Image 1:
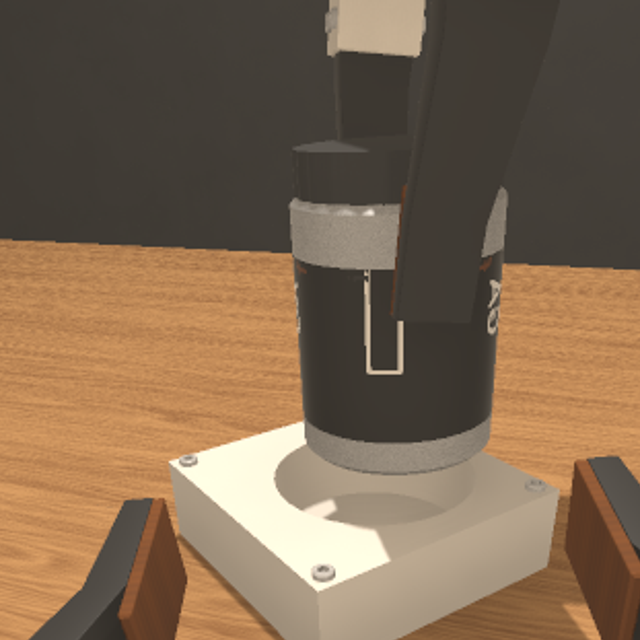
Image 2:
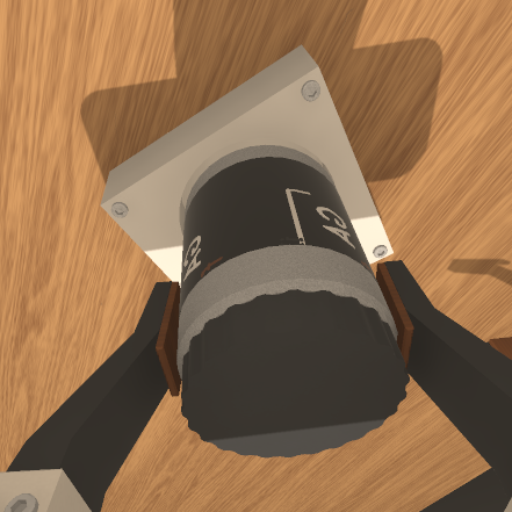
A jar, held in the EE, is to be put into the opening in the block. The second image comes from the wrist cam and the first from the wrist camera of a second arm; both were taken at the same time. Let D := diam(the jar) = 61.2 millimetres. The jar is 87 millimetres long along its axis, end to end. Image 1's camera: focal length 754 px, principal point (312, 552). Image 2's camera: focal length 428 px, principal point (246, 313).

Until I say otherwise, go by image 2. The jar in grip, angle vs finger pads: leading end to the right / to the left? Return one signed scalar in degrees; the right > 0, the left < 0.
-3.8

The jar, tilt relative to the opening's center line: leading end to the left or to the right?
right

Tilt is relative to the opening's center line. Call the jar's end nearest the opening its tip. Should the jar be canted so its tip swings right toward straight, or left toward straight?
Left

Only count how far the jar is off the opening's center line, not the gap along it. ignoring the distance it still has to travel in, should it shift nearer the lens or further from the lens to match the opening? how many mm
further from the lens, 7.5 mm

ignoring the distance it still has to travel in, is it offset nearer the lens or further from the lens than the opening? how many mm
nearer the lens, 7.5 mm
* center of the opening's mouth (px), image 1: (374, 473)
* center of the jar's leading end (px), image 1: (396, 437)
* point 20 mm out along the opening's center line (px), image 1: (374, 419)
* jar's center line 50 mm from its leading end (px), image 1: (396, 283)
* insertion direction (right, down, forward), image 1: [0.04, 0.83, 0.55]
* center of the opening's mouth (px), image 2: (259, 217)
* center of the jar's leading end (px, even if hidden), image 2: (261, 217)
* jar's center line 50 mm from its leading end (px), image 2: (277, 304)
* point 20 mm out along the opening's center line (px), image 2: (265, 243)
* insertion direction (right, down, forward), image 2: [-0.10, -0.69, 0.71]
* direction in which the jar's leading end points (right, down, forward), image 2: [-0.07, -0.71, 0.70]
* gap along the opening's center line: 12.6 mm
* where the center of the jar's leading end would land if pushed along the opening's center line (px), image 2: (258, 201)
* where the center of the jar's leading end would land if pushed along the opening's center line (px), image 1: (395, 470)

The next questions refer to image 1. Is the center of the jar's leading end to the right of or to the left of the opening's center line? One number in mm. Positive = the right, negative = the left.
+7.3

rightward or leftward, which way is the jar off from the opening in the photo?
rightward

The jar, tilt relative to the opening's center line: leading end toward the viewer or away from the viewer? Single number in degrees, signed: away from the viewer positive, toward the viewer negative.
-1.5

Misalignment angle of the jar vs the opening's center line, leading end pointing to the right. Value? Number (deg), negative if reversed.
+1.2
